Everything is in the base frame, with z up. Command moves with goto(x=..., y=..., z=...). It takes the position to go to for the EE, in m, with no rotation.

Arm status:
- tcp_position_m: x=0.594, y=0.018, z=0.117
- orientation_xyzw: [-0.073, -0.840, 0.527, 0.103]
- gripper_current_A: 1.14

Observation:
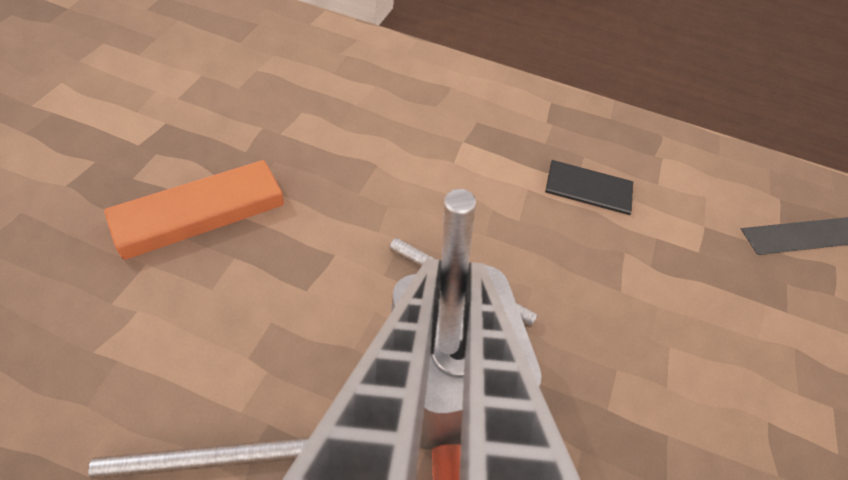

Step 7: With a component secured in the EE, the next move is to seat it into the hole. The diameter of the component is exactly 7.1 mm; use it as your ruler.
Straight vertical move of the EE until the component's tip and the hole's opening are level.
goto(x=0.594, y=0.018, z=0.113)
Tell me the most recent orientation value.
[-0.073, -0.840, 0.527, 0.103]
